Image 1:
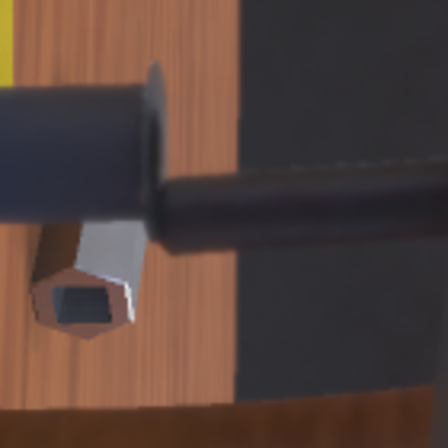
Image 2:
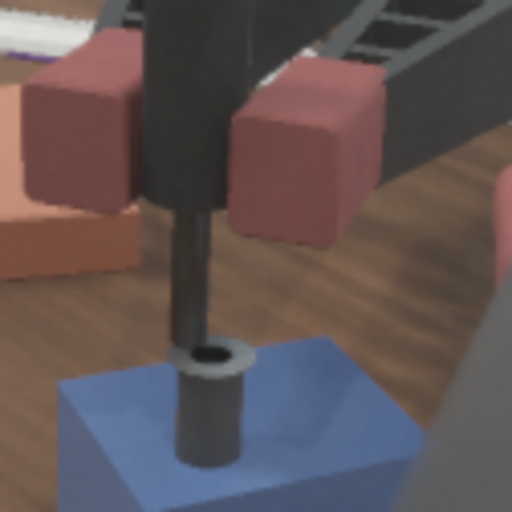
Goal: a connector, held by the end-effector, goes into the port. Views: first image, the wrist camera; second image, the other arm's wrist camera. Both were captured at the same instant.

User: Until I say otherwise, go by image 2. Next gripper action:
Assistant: Tilt the connector's tail end 3° further from the camera, pivoting on its tip. Shift the connector 2 mm to the right and 2 mm nearer to the camera. Then push it straight in.
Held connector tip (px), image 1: (158, 217)
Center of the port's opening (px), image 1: (154, 151)
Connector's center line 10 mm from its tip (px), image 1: (348, 203)
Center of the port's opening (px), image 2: (211, 355)
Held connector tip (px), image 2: (187, 343)
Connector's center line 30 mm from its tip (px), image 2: (196, 82)
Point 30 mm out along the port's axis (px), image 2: (220, 87)
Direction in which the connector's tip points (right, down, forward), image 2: [-0.11, 0.90, 0.42]
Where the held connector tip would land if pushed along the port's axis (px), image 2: (187, 345)
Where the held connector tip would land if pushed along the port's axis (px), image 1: (154, 217)

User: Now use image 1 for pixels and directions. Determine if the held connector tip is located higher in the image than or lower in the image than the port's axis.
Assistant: Lower

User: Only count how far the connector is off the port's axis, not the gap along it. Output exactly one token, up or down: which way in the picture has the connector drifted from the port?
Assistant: down
